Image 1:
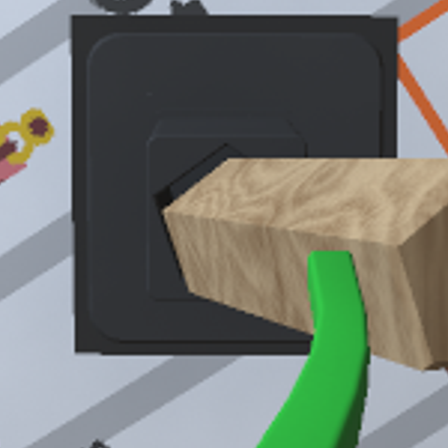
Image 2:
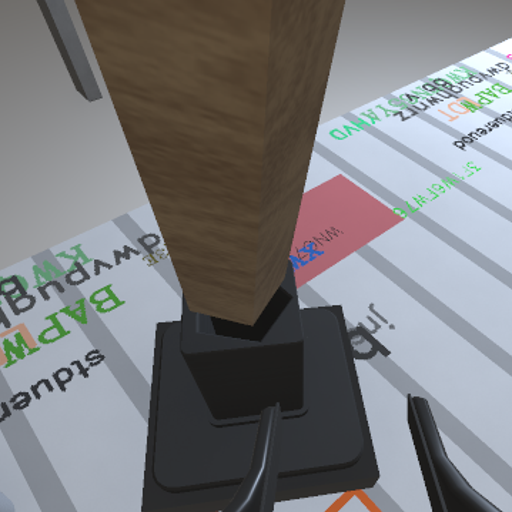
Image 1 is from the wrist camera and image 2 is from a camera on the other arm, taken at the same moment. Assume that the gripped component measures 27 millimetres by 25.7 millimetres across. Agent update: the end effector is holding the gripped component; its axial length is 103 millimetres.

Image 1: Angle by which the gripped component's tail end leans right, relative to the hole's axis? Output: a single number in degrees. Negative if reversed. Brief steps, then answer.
Tip at [227, 231]
50 mm back along its center line: [324, 247]
If it were straight, that would be at [232, 281]
The difference has a component of 92.4 px right
At about 6.28 px/mm, that's 92.4 / 6.28 = 14.7 mm
Its tail end leans asin(14.7 / 50) = 17° that way, so its tip points left
=> 17

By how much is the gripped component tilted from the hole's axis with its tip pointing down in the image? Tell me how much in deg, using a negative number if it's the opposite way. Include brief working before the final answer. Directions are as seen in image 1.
Tip at [227, 231]
50 mm back along its center line: [324, 247]
If it were straight, that would be at [232, 281]
The difference has a component of 30.9 px up in the image
At about 6.17 px/mm, that's 30.9 / 6.17 = 5.0 mm
Its tail end leans asin(5.0 / 50) = 6° that way, so its tip points down in the image
=> 6

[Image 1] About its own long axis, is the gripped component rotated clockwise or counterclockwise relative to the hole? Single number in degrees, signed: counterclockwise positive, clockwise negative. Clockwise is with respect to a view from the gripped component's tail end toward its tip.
0
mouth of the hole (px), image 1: [226, 219]
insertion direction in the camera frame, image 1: [0.00, -0.07, 1.00]
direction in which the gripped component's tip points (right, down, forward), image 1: [-0.29, 0.03, 0.96]
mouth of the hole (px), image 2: [240, 302]
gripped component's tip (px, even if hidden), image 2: [232, 281]
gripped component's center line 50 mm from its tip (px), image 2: [223, 149]
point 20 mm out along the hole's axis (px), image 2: [230, 253]
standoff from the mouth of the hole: 9.4 mm
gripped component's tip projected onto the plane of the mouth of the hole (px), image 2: [237, 302]
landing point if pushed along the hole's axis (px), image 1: [227, 223]

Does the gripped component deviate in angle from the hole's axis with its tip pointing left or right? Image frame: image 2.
left

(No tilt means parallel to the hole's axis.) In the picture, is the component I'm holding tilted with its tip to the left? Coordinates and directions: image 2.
Yes
